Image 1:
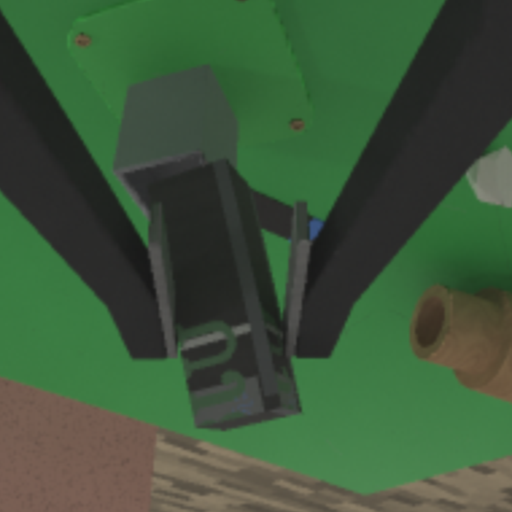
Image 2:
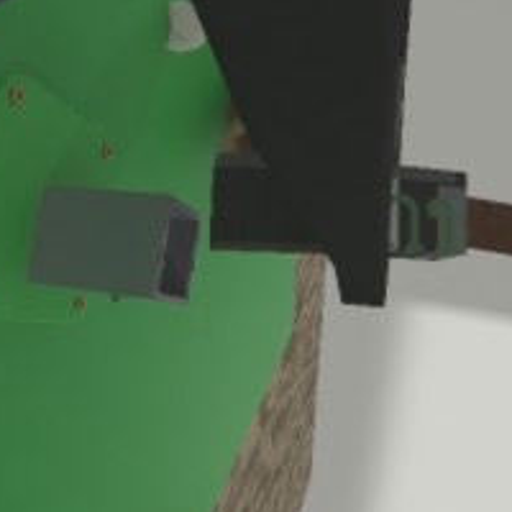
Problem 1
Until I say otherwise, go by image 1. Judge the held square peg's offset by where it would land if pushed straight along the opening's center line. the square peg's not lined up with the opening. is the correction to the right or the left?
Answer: to the left

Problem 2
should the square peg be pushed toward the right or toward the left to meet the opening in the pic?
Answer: toward the left

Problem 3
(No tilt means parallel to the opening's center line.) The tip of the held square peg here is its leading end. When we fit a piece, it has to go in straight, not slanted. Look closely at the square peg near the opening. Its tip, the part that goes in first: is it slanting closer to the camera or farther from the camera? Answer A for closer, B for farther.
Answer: A

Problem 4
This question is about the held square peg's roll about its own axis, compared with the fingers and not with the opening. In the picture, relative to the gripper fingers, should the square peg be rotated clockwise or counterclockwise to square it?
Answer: It should be rotated clockwise.

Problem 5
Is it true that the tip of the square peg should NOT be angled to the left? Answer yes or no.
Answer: yes

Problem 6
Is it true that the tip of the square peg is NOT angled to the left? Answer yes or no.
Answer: no

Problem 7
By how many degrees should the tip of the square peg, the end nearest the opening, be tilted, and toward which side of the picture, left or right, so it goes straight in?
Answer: 16° to the right

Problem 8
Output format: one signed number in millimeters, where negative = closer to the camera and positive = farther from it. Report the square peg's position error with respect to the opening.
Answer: -12

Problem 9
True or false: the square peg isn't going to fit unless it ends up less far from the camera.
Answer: False

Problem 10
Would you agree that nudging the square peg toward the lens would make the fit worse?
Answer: Yes
